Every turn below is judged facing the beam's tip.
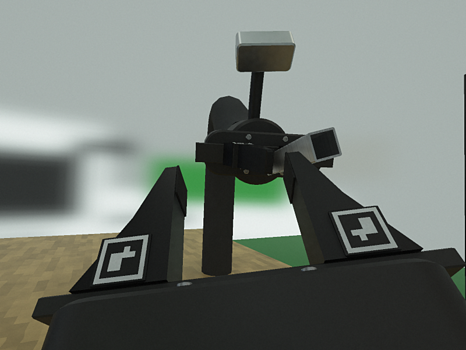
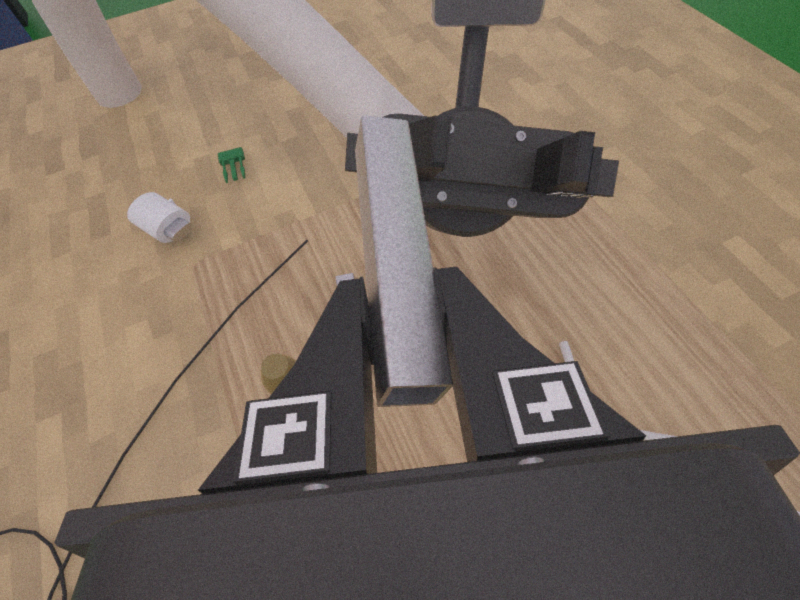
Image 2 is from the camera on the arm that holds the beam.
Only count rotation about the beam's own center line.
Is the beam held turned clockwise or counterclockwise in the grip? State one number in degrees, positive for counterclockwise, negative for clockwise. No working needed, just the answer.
17
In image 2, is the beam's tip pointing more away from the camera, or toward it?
away
